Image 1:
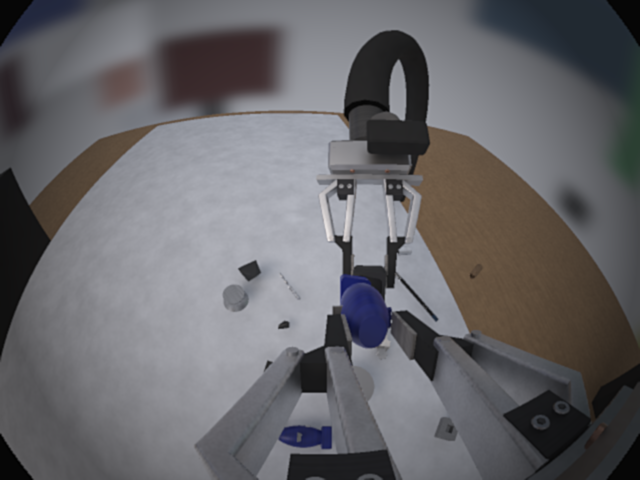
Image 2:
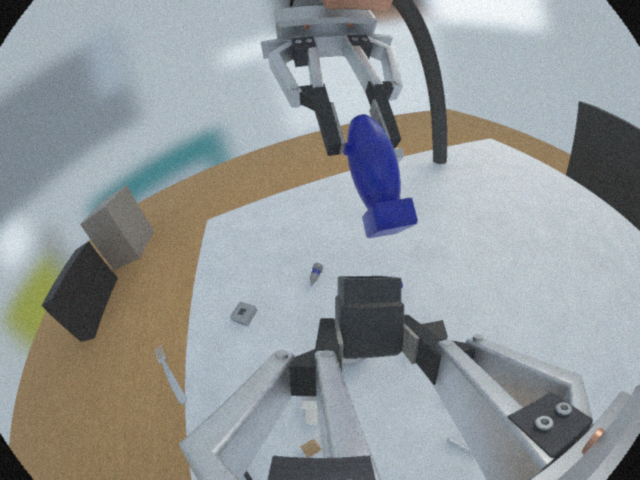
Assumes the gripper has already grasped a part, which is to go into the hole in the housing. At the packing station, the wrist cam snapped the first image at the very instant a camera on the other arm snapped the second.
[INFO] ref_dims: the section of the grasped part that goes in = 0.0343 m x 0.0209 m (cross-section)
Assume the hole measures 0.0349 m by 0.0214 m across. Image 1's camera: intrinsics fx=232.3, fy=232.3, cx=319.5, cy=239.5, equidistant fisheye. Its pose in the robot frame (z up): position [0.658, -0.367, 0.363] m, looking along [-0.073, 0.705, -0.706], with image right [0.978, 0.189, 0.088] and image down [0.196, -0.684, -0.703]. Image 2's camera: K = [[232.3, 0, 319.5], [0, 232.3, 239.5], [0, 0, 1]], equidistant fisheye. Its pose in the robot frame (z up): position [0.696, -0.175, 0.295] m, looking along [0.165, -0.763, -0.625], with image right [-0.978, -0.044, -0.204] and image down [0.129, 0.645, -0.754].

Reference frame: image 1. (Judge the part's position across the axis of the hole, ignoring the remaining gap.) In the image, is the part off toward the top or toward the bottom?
Top
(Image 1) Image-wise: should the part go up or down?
Down
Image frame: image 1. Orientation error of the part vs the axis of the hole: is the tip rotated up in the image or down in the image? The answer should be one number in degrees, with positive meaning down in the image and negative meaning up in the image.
0
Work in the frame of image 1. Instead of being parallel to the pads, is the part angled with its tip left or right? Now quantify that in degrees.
0°
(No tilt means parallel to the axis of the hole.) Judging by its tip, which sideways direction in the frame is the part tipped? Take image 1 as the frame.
Left
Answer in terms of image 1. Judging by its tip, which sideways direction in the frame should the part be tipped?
Right
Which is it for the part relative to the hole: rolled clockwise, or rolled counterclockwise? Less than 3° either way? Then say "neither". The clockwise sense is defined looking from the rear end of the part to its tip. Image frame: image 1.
neither
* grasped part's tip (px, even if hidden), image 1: (353, 295)
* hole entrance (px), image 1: (369, 295)
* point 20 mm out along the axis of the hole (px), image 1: (369, 302)
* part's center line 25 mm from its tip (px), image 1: (358, 305)
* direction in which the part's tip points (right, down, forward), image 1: [0.01, -0.02, 1.00]
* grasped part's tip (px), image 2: (389, 232)
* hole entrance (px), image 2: (365, 277)
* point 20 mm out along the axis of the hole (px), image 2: (365, 240)
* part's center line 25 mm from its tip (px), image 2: (379, 188)
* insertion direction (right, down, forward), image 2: [0.00, 0.99, -0.12]
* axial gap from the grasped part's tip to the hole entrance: 23 mm
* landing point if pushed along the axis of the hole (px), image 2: (390, 276)
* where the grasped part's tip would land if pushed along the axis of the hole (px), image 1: (354, 289)
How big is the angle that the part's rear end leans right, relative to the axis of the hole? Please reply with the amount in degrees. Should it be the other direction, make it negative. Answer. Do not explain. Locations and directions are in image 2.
-10
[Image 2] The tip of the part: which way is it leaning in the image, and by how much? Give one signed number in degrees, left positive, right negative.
-10°
